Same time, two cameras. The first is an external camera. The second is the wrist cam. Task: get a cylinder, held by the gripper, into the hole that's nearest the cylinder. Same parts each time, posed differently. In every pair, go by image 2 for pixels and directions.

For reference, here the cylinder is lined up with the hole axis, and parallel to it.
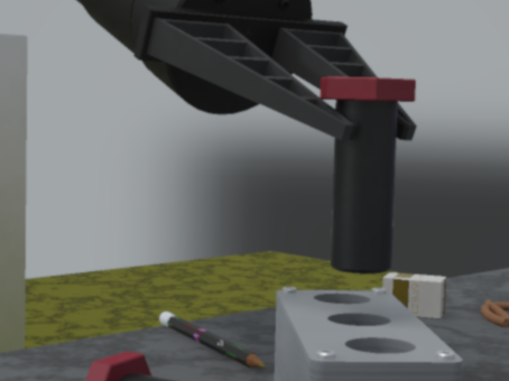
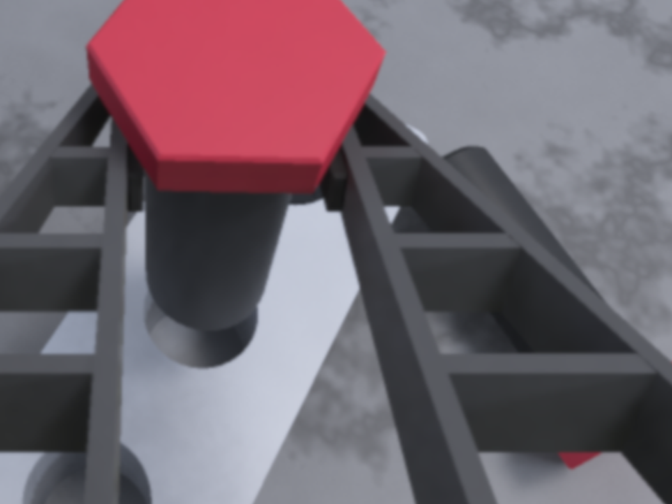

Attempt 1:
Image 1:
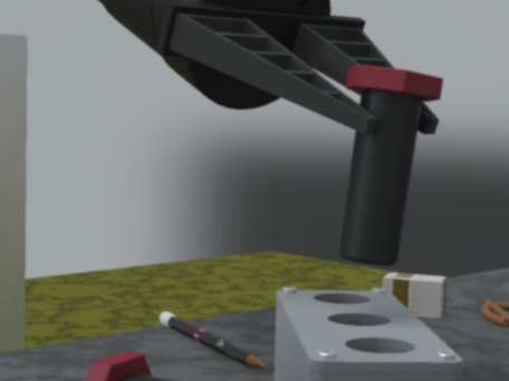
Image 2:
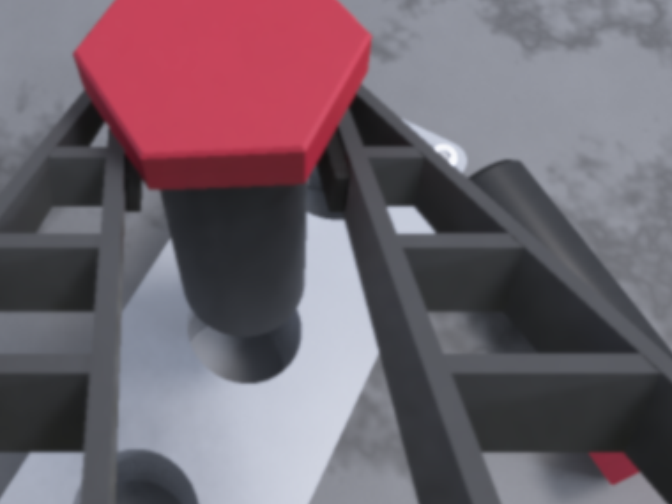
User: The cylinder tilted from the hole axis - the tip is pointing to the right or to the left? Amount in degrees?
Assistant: 8 degrees right

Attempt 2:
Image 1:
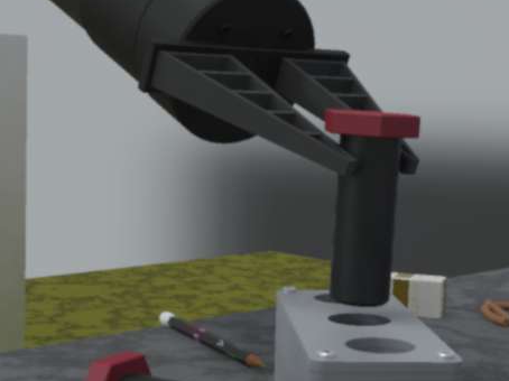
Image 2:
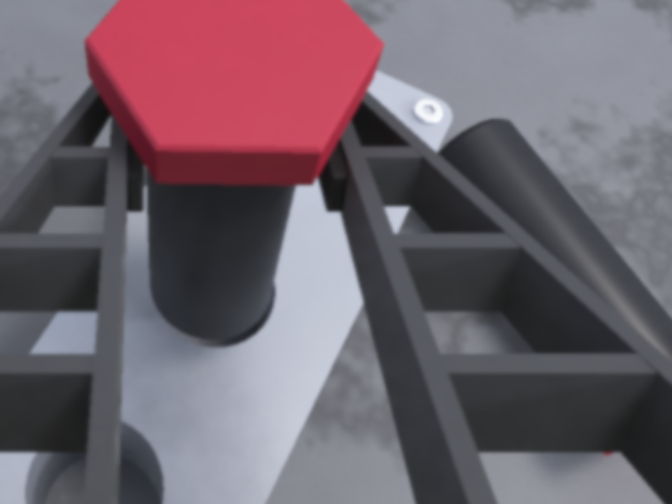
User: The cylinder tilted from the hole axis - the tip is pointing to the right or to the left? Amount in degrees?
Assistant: 1 degree right
